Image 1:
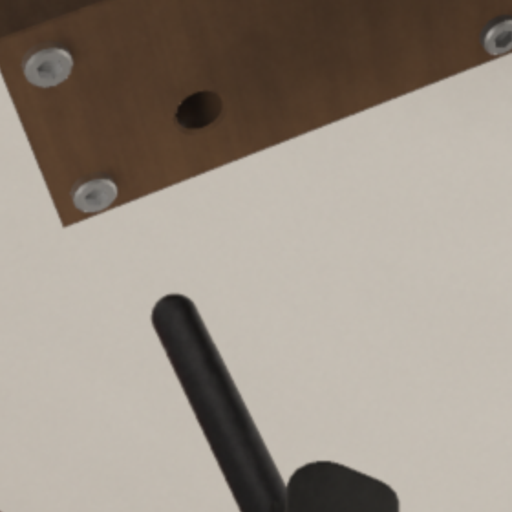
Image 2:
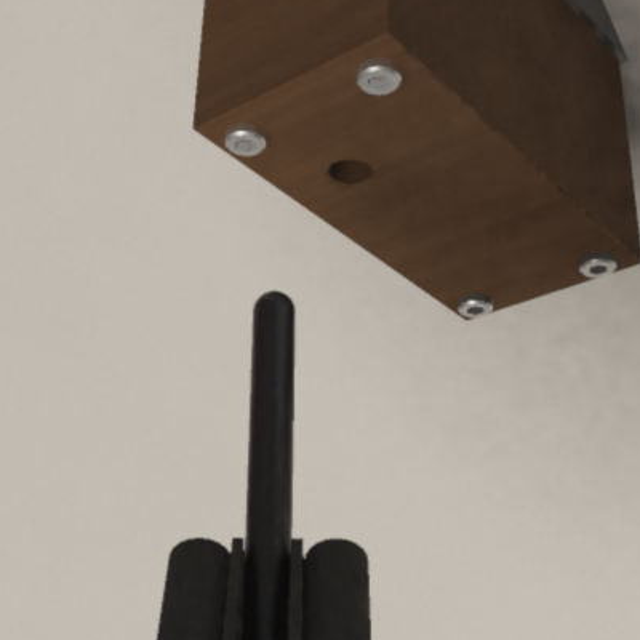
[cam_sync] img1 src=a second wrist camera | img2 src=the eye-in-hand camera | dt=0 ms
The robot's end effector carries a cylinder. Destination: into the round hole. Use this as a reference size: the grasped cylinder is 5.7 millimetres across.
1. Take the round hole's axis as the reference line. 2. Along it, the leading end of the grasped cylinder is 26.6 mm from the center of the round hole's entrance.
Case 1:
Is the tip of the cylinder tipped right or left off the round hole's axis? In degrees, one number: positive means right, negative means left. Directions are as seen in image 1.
-1
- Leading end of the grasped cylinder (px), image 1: (167, 300)
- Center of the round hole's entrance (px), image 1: (200, 112)
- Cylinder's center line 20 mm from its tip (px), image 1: (227, 424)
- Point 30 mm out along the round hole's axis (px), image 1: (283, 268)
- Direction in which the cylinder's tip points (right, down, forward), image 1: [-0.42, -0.65, 0.63]
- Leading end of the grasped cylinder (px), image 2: (274, 293)
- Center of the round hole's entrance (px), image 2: (349, 174)
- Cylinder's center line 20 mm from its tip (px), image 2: (271, 432)
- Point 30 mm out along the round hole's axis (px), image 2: (347, 352)
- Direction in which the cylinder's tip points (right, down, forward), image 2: [0.01, -0.87, 0.49]
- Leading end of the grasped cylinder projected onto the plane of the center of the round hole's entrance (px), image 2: (282, 132)
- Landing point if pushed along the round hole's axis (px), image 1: (102, 158)
